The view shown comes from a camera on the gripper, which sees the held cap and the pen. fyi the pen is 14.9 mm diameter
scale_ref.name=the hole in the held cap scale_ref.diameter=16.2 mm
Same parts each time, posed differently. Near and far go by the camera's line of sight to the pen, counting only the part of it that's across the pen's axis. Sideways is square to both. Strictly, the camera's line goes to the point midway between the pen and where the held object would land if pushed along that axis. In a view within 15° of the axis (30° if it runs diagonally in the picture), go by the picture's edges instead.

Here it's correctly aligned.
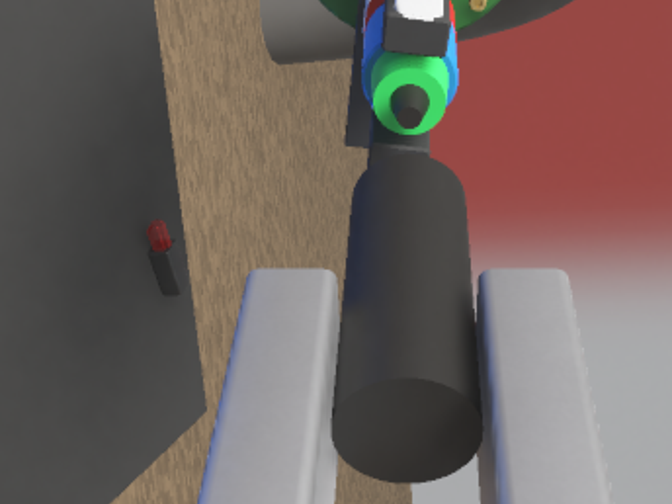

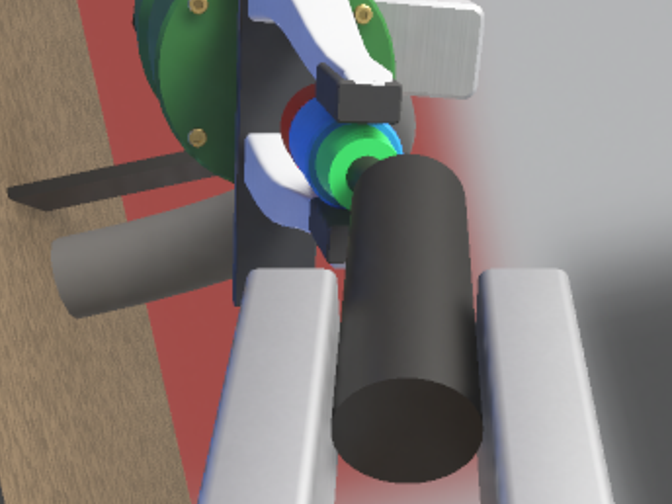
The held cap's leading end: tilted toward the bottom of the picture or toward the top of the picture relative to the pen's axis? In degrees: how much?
15° up
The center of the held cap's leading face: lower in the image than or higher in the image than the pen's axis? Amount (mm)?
1.3 mm higher
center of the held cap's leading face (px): (408, 202)
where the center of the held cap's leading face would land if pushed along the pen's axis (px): (385, 177)

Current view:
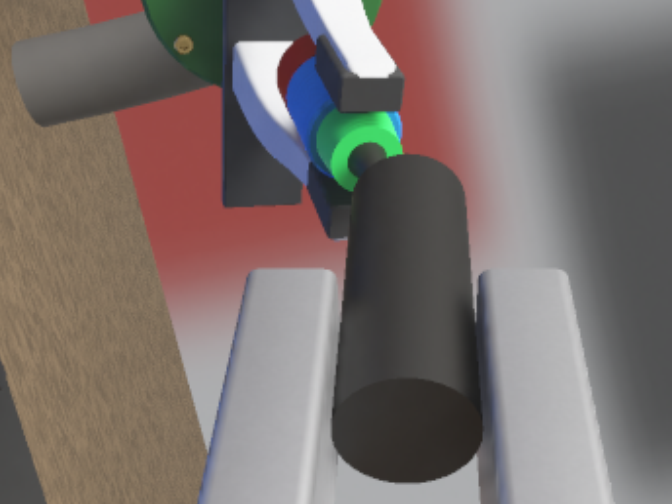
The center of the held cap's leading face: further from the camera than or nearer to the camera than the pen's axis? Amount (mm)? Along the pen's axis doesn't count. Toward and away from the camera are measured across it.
5.2 mm nearer
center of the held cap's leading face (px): (408, 202)
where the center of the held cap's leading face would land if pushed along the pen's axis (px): (376, 146)

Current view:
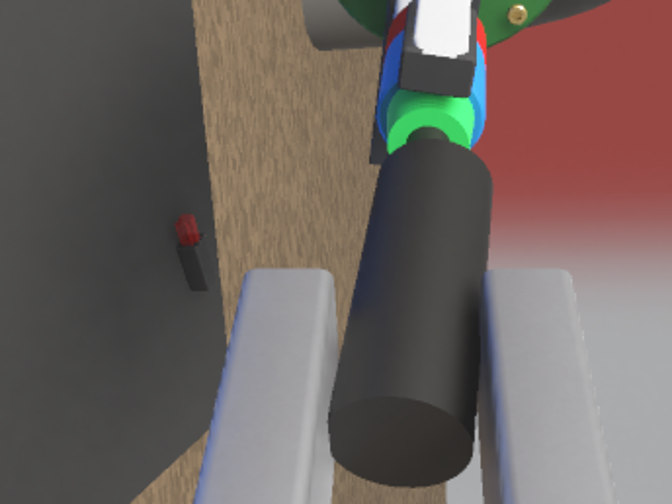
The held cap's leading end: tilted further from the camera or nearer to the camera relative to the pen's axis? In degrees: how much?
5° nearer
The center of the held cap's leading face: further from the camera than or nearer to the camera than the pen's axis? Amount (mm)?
0.2 mm further
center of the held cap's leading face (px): (435, 185)
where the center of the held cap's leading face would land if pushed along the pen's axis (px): (436, 167)

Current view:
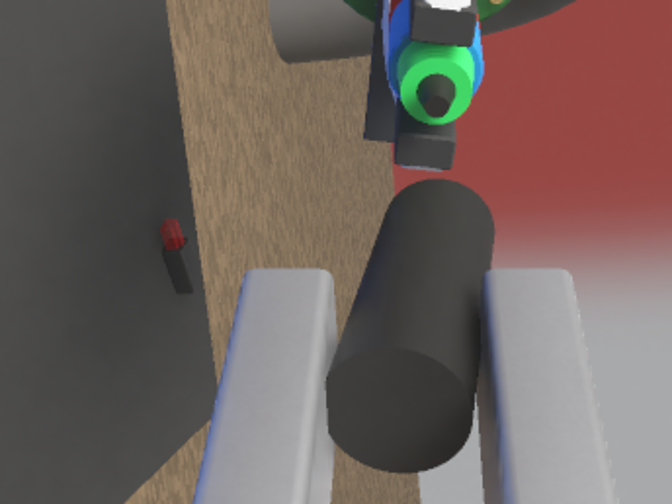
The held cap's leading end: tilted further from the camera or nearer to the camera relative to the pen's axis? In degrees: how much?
9° further
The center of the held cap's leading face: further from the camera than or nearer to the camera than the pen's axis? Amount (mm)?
5.6 mm further
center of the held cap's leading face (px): (438, 230)
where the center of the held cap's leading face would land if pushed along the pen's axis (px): (435, 134)

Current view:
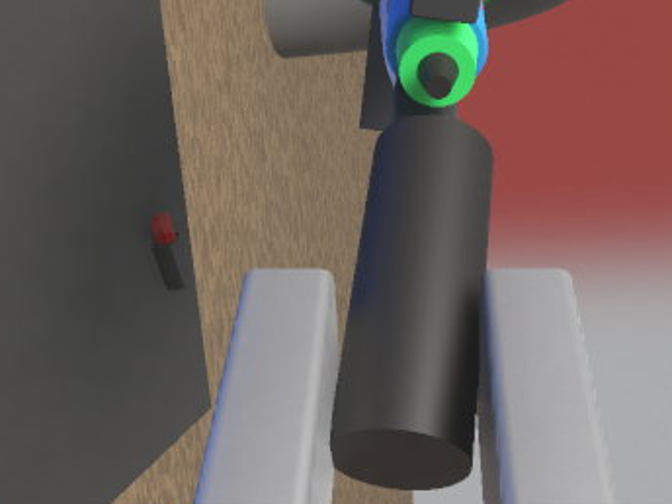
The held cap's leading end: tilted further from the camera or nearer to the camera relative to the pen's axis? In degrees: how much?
18° nearer
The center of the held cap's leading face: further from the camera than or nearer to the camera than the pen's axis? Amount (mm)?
1.2 mm nearer
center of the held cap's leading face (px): (433, 156)
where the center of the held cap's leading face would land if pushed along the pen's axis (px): (431, 81)
